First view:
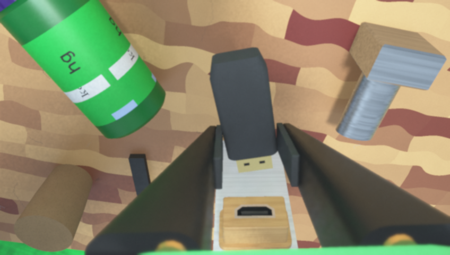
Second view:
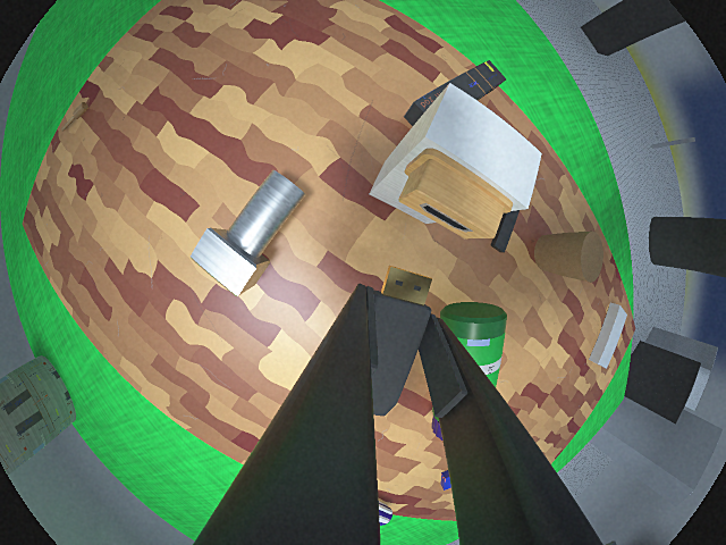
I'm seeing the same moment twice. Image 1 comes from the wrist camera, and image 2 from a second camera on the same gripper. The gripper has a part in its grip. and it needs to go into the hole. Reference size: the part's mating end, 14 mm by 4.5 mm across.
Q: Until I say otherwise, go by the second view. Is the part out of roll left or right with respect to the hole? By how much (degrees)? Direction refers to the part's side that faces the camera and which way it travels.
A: 1° left
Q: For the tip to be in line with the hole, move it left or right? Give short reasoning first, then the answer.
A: Tip at (410, 271), hole at (444, 218)
Gap along the axis ≈ 18.1 mm
Pushed straight in, it lands at (433, 219)
Its miss has a component of 10.5 px left
Scale that way ≈ 3.28 px/mm
Offset = 10.5 / 3.28 = 3.2 mm
Answer: right
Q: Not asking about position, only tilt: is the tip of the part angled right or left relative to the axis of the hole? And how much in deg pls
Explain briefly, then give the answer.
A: Tip at (410, 271)
30 mm back along its center line: (381, 359)
If it were straight, that would be at (369, 355)
The difference has a component of 12.5 px right
At about 3.05 px/mm, that's 12.5 / 3.05 = 4.1 mm
Its tail end leans asin(4.1 / 30) = 8° that way, so its tip points left
Answer: 8° left
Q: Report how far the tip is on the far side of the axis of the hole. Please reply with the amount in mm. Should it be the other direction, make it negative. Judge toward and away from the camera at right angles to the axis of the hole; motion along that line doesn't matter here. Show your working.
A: The second view: tip at (410, 271), hole at (444, 218)
The first view: tip at (255, 167), hole at (254, 211)
Let g be the gap along the axis, d the offset away from the second view's camera, and s the offset to the right in the second view
s ≈ -3.2 mm
In the second view it looks 19.2 mm out along the axis: 0.96 g + 0.28 d + 0.01 s = 19.2
In the first view it looks 17.5 mm out along the axis: 0.66 g + 0.68 d - 0.32 s = 17.5
Solving: g = 18.1 mm, d = 6.7 mm
Answer: 6.7
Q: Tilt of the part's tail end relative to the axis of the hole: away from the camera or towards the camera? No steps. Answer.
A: away
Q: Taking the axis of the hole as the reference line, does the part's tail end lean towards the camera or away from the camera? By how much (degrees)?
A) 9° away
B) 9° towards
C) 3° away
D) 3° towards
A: C
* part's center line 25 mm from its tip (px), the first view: (246, 117)
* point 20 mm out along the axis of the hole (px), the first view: (255, 176)
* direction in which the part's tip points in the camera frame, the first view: [0.18, 0.80, 0.57]
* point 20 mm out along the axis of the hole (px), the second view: (417, 281)
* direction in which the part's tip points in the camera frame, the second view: [0.28, -0.96, -0.07]
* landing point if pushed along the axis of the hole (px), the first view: (254, 198)
